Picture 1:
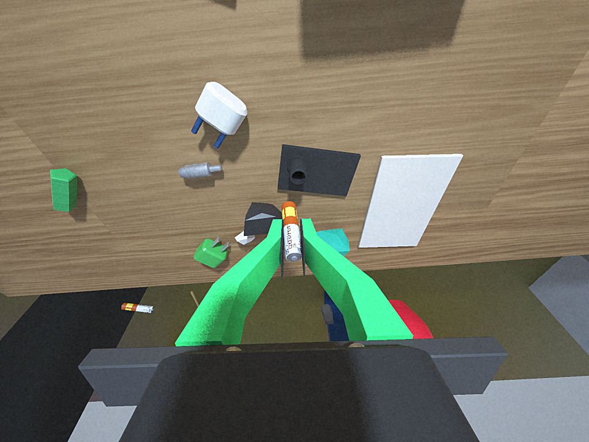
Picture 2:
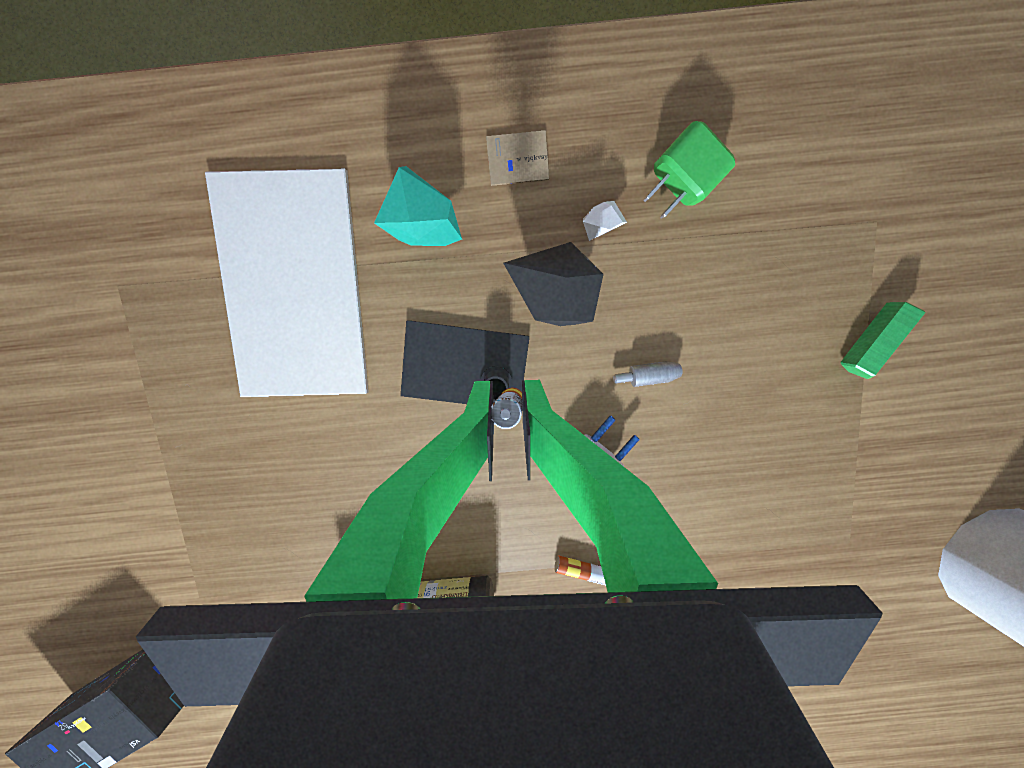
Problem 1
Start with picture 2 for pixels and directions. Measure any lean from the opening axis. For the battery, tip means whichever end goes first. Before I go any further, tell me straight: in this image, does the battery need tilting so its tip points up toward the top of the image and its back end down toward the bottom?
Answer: Yes
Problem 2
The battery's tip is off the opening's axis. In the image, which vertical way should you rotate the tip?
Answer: Up
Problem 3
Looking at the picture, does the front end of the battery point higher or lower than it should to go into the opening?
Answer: lower
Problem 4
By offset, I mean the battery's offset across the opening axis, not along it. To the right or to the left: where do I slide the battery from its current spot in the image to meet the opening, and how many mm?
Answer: To the left, 8.6 mm
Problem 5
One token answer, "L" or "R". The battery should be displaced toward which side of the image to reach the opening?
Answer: L
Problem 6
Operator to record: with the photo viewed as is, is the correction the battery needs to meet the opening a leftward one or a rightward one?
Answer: Leftward
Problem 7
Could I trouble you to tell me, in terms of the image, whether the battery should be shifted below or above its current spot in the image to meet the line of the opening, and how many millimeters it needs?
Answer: Below, 2.6 mm
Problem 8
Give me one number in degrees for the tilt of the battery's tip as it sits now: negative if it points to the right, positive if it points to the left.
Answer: -4°
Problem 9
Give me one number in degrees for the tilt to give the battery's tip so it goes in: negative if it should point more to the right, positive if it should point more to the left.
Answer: +4°
